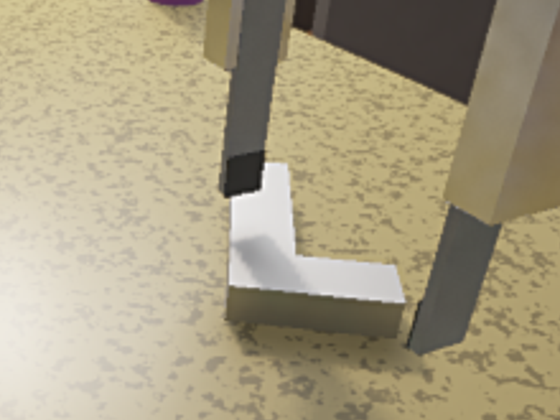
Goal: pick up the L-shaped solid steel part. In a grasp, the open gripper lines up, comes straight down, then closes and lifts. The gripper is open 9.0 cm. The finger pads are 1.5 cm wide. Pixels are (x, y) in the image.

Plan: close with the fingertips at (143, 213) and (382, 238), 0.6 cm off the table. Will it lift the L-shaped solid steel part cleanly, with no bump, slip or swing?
Yes.
